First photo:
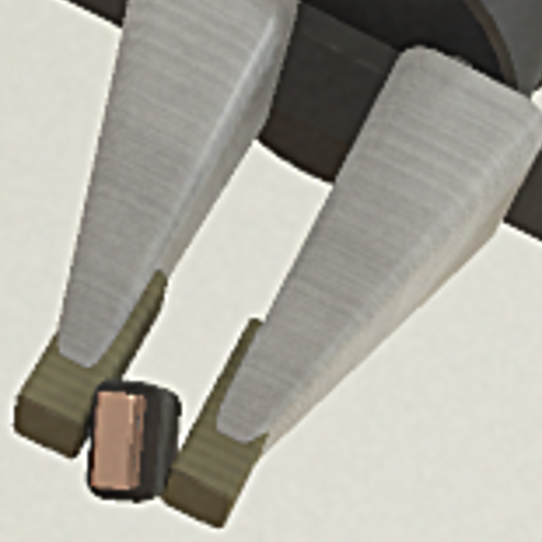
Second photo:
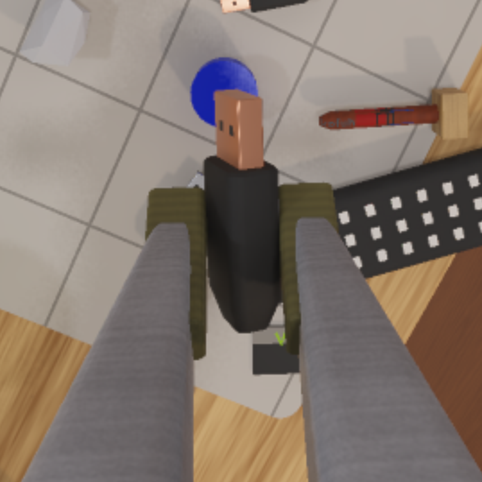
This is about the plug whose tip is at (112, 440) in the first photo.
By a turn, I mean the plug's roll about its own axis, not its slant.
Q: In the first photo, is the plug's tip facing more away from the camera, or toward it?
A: toward

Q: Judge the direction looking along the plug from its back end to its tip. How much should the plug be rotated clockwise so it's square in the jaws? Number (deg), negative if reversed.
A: -20
